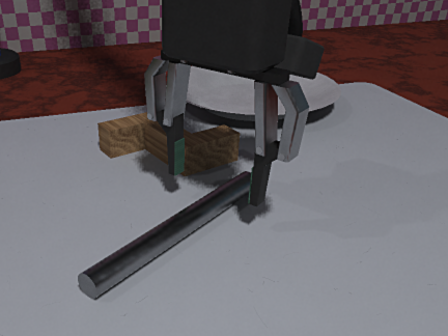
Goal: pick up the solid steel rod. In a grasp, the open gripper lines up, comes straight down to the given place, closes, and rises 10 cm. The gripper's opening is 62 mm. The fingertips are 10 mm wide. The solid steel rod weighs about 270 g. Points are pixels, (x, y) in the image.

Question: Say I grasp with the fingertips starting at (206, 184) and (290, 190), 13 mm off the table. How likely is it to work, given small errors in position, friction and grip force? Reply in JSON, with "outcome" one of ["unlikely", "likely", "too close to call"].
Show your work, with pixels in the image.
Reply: Way in: clear.
The fingers overlap it by 4 mm from their tips.
They meet a corner or a slope.
That's too steep for friction to hold.
Answer: {"outcome": "unlikely"}
